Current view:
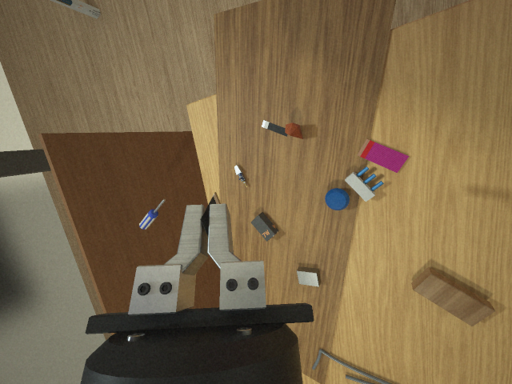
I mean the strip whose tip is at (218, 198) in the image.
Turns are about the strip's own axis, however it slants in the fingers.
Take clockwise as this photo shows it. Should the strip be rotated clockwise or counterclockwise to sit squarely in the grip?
clockwise
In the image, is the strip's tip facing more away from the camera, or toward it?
away
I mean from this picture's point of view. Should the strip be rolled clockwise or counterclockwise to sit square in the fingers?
clockwise
